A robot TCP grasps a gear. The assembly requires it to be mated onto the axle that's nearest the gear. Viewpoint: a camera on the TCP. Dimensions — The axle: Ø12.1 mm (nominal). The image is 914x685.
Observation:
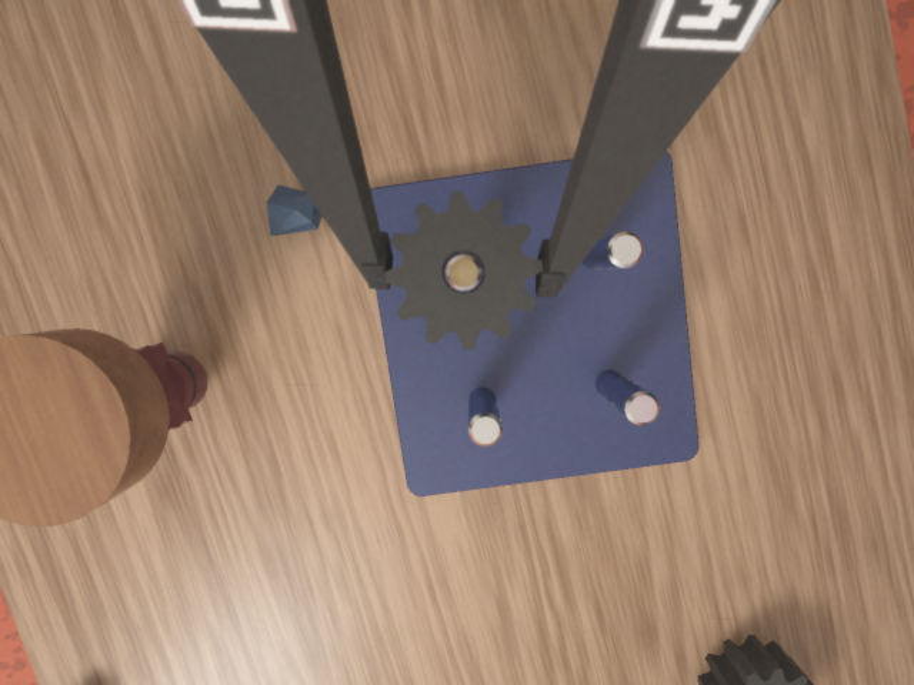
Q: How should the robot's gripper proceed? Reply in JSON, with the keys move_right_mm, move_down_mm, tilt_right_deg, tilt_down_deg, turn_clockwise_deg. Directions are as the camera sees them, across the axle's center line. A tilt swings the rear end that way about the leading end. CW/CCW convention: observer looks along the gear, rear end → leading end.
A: {"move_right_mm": 0.0, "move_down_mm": 0.0, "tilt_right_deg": -1, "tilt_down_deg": 0, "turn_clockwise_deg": 0}
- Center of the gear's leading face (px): x=463, y=272
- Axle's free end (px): x=463, y=272
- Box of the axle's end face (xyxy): [449, 258, 477, 287]
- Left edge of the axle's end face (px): x=449, y=272
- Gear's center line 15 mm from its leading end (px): x=463, y=272
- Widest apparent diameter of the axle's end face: 29 px
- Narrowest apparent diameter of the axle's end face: 28 px
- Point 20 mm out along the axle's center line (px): x=463, y=272
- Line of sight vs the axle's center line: 1 degree
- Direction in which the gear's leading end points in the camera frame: [-0.01, -0.12, 0.99]
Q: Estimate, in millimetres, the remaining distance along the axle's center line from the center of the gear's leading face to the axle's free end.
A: Hard to tell from nearly end-on: probably 0 to 6 mm. A side view would help.
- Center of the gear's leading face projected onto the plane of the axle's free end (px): x=463, y=272
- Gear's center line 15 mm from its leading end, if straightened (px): x=463, y=272
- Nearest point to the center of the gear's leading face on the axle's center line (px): x=463, y=272
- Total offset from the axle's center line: 0.0 mm
